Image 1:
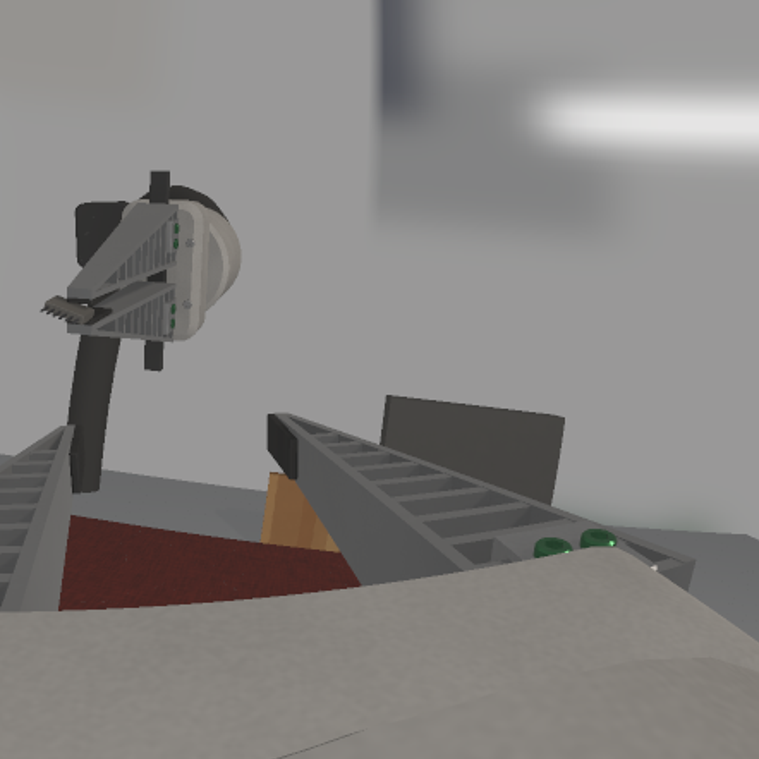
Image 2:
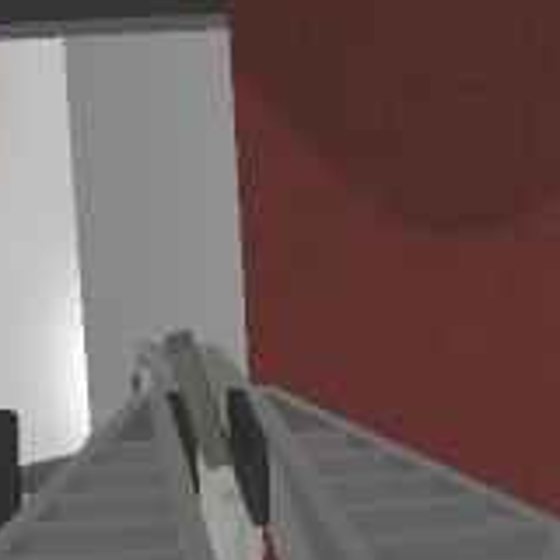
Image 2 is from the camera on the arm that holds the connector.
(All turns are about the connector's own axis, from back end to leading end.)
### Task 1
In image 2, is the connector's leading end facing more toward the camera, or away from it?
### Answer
away

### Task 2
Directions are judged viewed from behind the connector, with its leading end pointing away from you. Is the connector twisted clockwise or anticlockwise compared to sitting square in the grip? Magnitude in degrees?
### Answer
anticlockwise, 17°

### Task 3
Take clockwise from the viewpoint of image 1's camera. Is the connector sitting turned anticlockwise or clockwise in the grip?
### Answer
clockwise
